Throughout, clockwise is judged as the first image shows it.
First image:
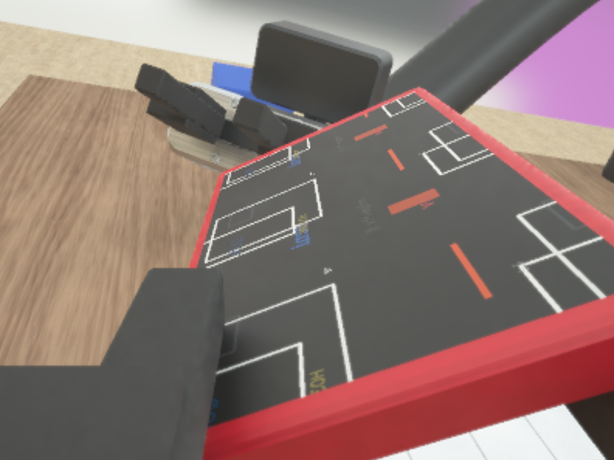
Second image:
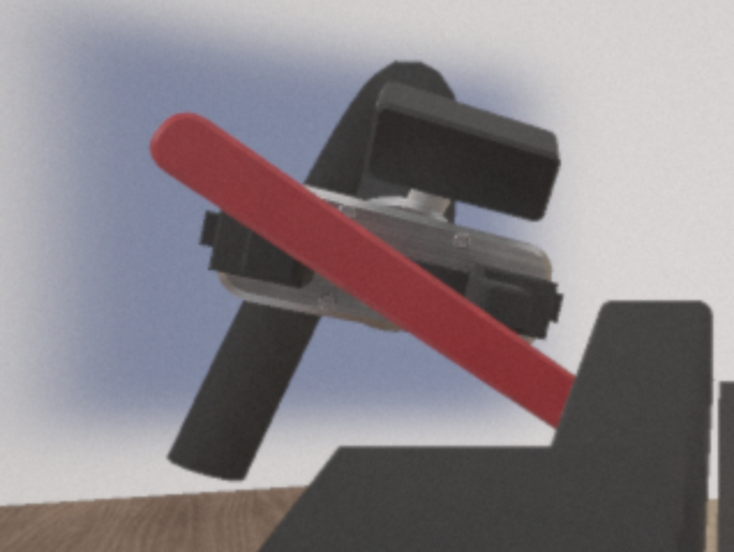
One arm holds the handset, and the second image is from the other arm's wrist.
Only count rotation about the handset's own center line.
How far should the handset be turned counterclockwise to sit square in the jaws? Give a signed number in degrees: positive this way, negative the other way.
-23
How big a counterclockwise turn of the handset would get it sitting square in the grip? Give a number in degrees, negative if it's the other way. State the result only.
-23
